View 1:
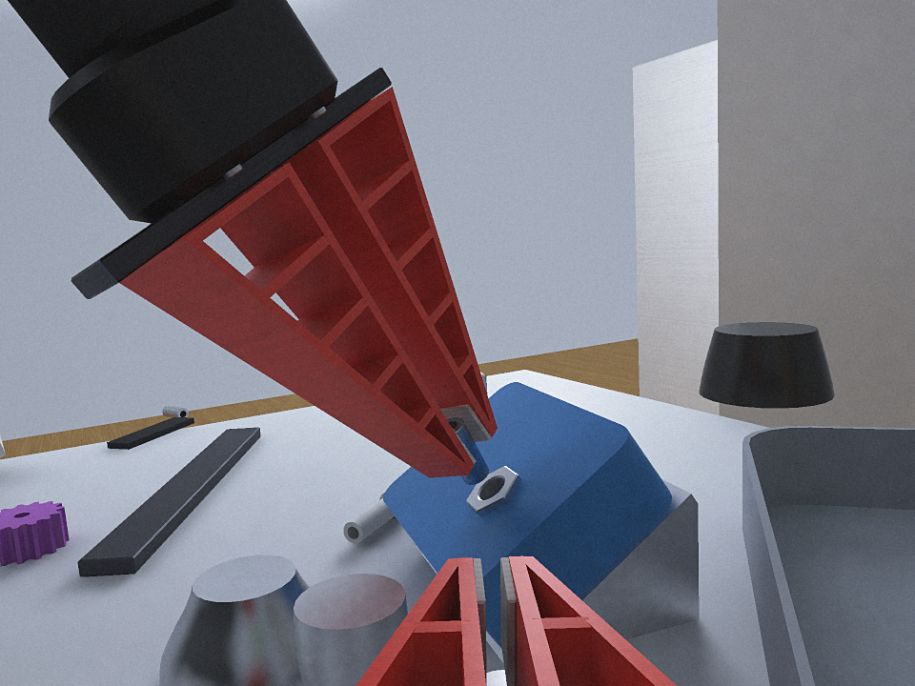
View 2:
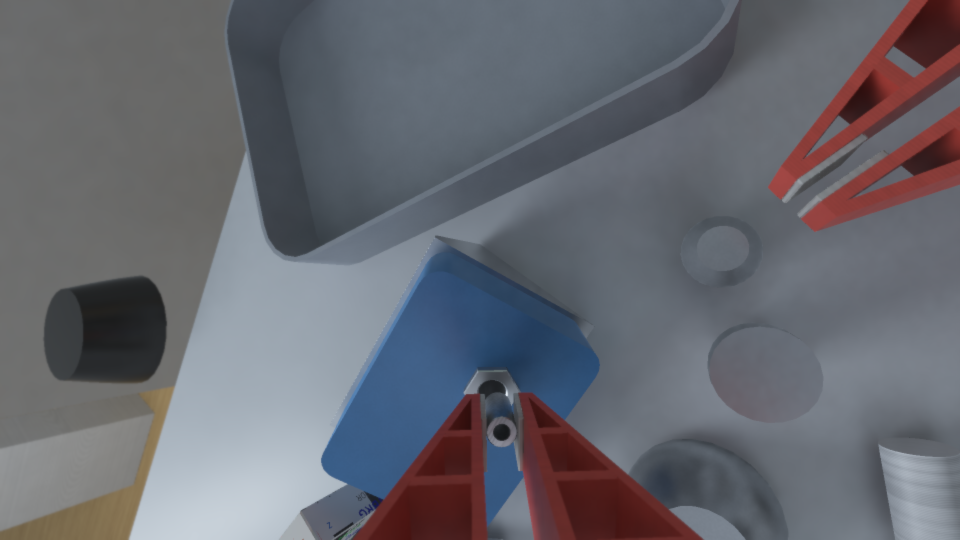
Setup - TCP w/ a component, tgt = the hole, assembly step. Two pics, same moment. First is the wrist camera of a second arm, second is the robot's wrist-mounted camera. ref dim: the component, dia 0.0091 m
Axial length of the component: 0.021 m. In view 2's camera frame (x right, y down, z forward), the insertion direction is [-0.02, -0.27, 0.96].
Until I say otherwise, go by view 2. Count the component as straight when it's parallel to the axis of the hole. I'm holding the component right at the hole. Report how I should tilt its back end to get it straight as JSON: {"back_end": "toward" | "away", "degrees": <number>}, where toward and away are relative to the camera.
{"back_end": "away", "degrees": 13}

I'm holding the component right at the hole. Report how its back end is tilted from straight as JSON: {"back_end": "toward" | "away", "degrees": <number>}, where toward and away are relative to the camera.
{"back_end": "toward", "degrees": 13}

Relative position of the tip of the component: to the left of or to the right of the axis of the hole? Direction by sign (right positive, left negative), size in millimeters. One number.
1.3
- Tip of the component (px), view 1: (476, 474)
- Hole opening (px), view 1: (491, 487)
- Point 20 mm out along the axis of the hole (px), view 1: (456, 443)
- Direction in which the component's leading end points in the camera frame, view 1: [0.40, 0.79, 0.46]
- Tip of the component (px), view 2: (497, 405)
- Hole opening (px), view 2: (492, 393)
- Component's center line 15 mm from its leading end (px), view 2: (500, 423)
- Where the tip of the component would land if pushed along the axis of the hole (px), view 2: (496, 393)
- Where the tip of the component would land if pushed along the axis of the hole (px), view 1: (489, 490)

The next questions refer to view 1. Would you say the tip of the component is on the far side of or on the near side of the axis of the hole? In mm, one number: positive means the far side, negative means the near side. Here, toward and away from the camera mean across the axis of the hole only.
-0.8
